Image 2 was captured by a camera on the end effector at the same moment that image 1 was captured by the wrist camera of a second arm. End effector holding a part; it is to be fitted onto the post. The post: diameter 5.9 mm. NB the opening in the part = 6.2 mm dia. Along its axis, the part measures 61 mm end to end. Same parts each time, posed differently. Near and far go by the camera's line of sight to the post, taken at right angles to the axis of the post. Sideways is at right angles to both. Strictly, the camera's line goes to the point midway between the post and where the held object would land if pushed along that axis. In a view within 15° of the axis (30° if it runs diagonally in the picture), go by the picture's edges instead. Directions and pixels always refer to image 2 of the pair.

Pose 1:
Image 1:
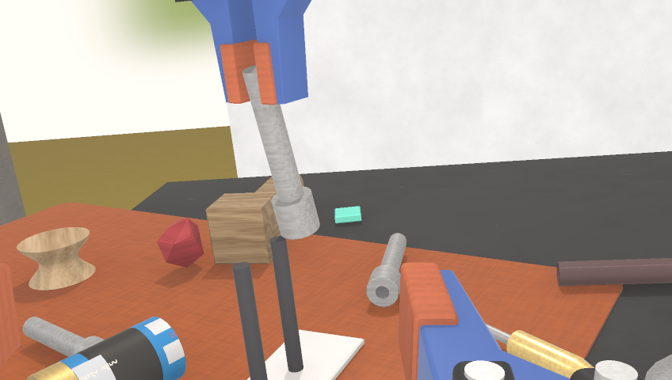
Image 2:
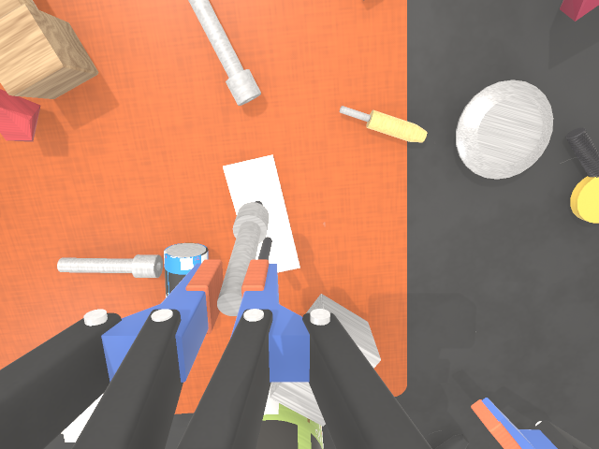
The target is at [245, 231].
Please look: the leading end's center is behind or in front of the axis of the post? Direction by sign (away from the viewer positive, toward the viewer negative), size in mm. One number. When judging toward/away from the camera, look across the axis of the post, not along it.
-9

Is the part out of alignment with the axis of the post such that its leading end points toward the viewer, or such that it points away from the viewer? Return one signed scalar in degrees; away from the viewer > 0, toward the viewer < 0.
-10
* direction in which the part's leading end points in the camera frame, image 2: [-0.01, -0.47, 0.89]

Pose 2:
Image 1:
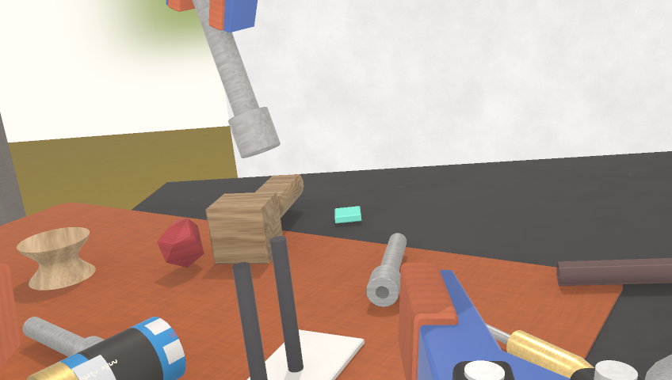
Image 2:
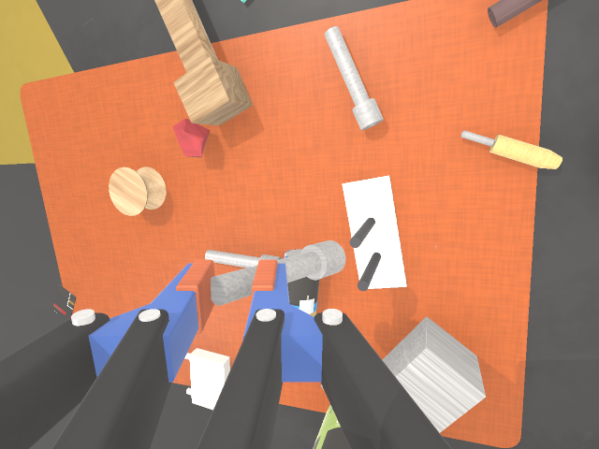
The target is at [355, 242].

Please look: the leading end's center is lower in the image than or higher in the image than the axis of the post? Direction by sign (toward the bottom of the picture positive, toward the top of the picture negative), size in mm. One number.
-2

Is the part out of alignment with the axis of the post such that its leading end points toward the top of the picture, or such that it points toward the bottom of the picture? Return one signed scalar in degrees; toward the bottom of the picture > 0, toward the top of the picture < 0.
4
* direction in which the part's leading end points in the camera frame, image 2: [0.66, -0.11, 0.75]

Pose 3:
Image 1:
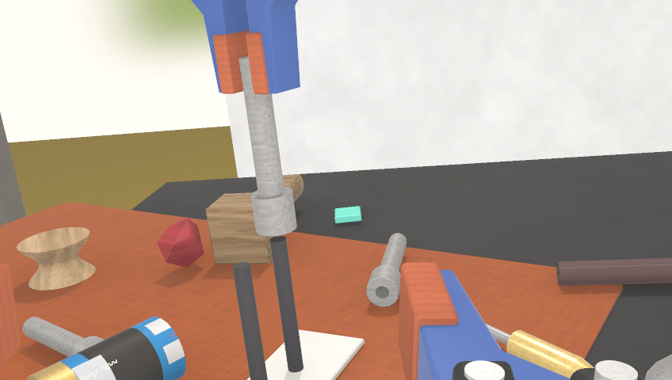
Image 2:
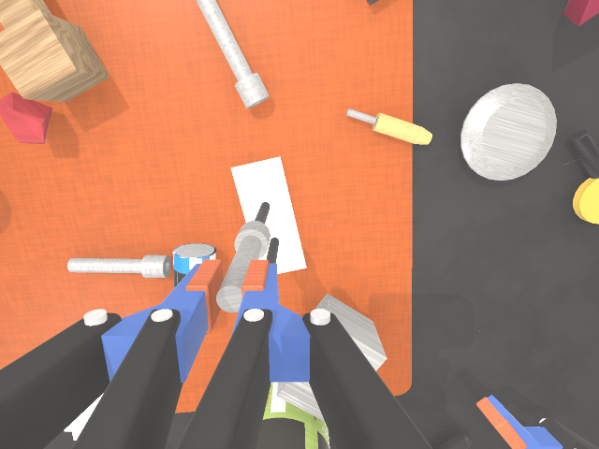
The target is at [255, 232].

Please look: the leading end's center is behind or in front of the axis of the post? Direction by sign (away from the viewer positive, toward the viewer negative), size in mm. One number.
0

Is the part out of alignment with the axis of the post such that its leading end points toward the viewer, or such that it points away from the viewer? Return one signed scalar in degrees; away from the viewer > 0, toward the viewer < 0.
0
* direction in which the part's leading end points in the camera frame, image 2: [-0.01, -0.29, 0.96]

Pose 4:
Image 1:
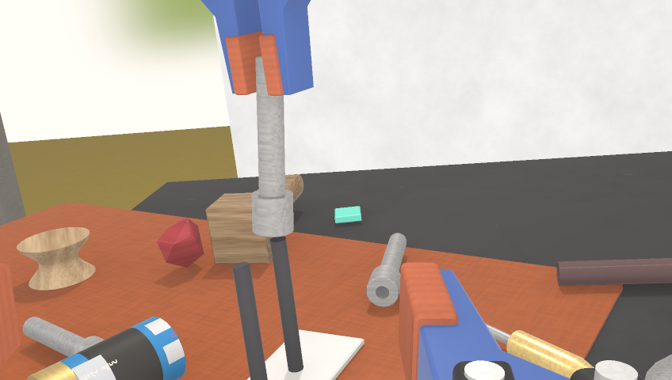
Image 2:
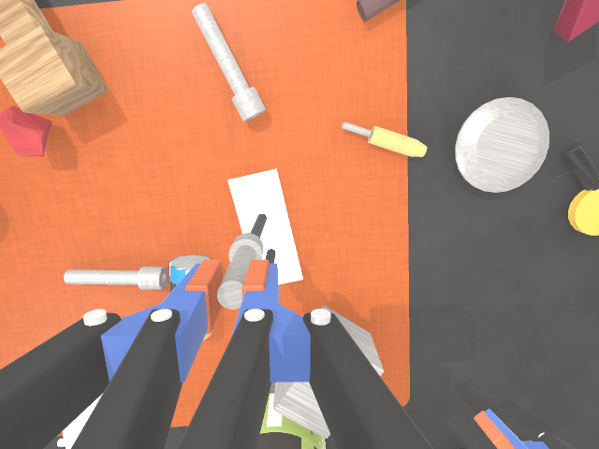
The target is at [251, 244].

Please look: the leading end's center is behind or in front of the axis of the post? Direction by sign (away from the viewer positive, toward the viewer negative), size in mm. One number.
1

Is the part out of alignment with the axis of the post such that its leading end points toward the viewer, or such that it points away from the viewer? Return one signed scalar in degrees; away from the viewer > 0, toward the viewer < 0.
6
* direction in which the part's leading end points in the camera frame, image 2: [-0.07, -0.17, 0.98]
